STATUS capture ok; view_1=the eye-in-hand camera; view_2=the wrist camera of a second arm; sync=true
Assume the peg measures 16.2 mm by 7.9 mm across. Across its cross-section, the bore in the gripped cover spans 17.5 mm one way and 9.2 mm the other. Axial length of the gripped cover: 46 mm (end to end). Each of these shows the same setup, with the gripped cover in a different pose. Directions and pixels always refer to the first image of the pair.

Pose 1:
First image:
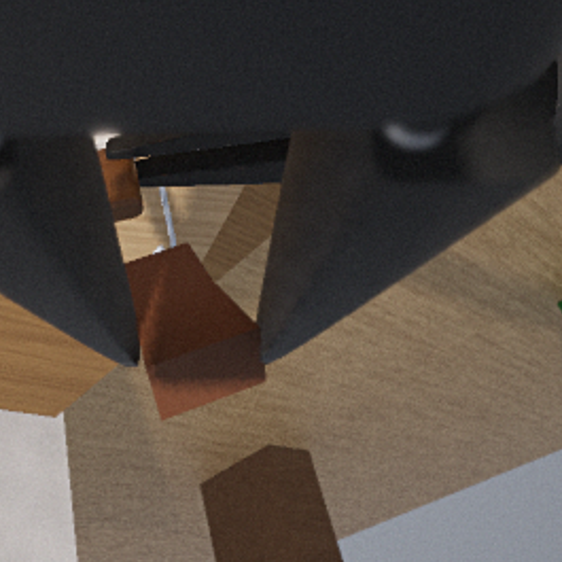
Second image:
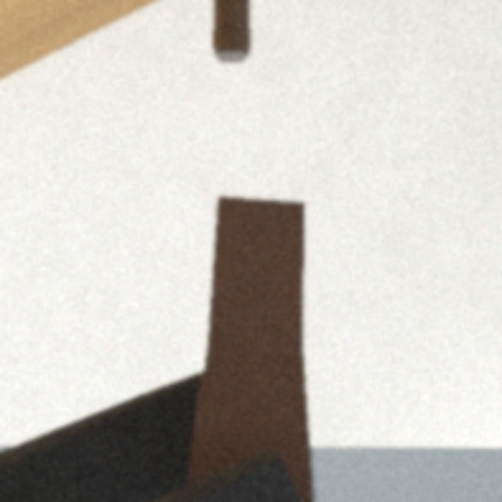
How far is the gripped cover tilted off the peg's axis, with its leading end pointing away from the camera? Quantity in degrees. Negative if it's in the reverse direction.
5
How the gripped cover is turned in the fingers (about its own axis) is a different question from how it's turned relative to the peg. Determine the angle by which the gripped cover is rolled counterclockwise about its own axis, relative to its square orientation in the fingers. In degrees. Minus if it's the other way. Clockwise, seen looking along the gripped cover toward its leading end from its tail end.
8
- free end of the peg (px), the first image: (119, 213)

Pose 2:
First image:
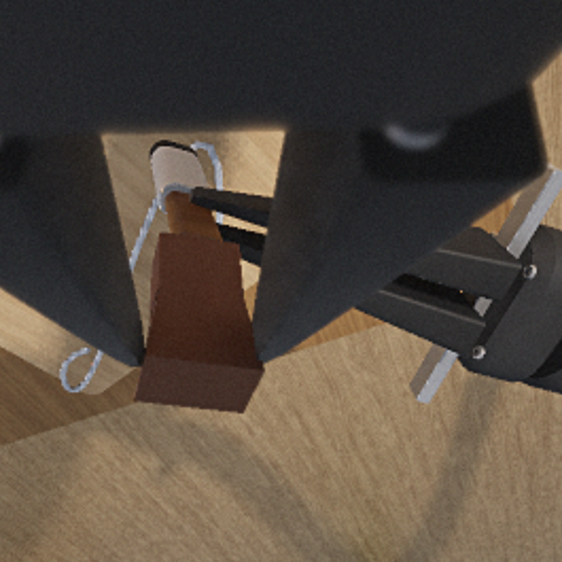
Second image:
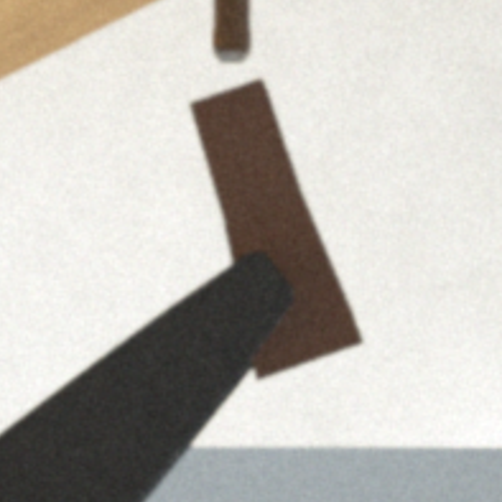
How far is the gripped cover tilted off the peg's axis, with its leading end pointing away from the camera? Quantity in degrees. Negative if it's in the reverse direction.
-16
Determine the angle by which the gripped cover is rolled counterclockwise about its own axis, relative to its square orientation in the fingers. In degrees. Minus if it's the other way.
-13
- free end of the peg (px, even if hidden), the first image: (199, 248)

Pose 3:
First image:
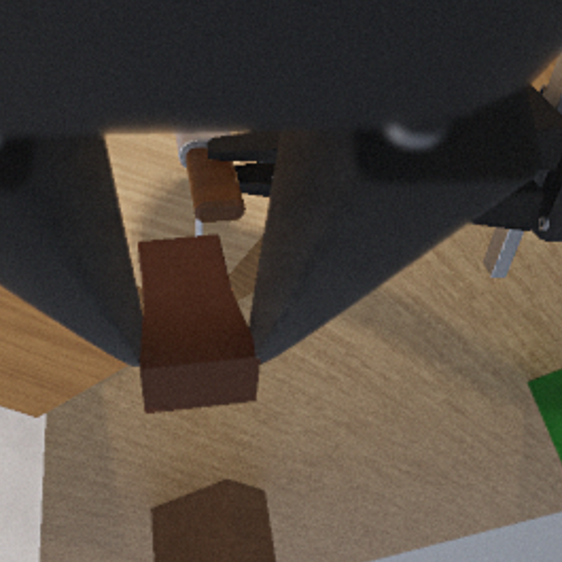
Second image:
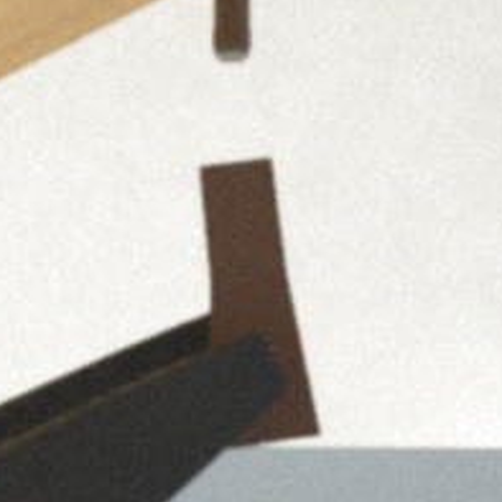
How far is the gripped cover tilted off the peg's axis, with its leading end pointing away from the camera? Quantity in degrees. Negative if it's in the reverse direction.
-7
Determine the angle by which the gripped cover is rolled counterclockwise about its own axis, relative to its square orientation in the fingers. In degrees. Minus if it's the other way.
0
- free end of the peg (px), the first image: (220, 213)
